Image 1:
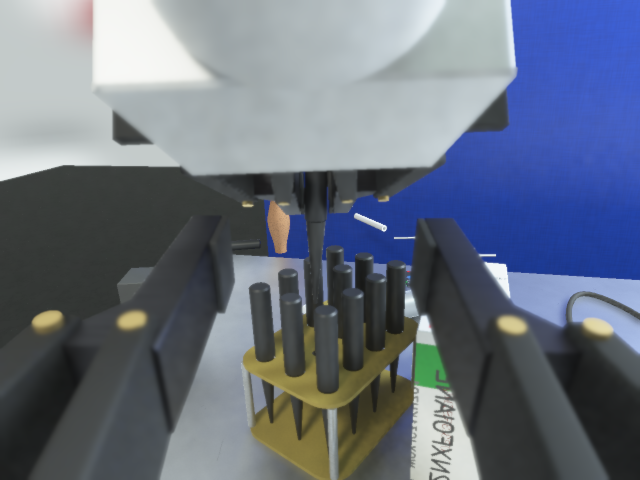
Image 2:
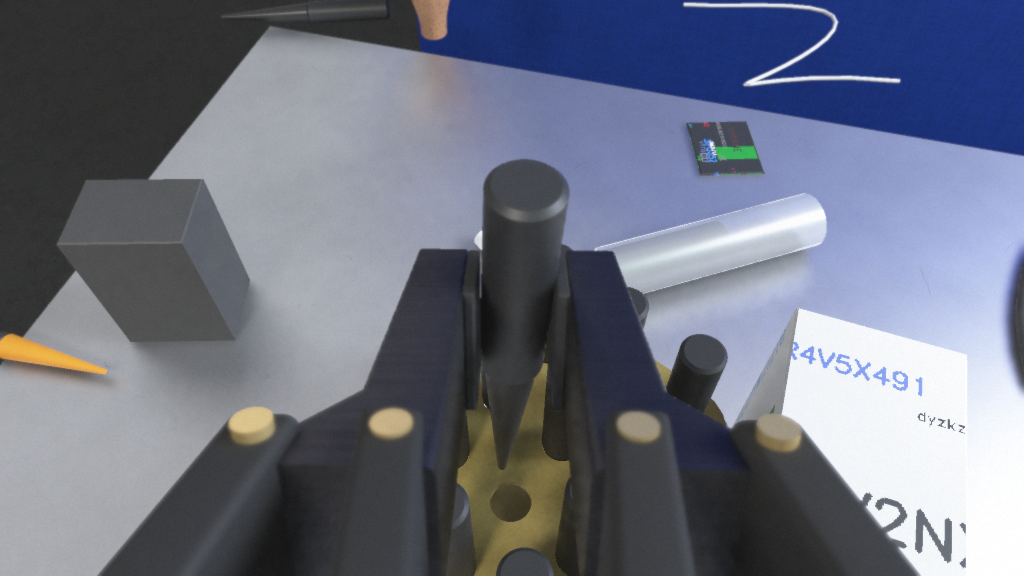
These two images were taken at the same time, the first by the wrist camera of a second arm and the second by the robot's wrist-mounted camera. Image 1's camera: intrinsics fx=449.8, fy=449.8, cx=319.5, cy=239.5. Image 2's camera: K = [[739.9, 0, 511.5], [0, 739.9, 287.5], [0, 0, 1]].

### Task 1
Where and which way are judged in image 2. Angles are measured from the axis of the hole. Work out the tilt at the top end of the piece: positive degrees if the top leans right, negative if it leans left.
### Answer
+2°
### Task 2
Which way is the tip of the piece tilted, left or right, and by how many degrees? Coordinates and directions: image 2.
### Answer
Left, 2 degrees
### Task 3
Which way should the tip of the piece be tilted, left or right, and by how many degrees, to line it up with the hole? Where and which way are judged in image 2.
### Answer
Right, 2 degrees
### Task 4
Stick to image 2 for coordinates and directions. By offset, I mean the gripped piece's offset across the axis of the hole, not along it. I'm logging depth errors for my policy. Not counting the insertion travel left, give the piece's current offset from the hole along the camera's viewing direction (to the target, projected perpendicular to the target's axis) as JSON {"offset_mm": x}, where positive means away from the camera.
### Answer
{"offset_mm": -4.4}
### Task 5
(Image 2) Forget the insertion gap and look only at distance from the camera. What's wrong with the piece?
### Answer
Too close to the camera.
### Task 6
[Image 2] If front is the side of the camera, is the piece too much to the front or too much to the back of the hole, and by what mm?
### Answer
Too much to the front, 4.4 mm.
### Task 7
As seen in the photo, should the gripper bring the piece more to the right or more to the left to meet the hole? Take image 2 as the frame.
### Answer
It should bring it more to the right.
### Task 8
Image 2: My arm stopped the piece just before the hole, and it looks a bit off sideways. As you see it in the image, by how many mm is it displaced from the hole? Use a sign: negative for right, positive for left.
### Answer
+2.2 mm
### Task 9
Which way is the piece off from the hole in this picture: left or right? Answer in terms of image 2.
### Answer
left
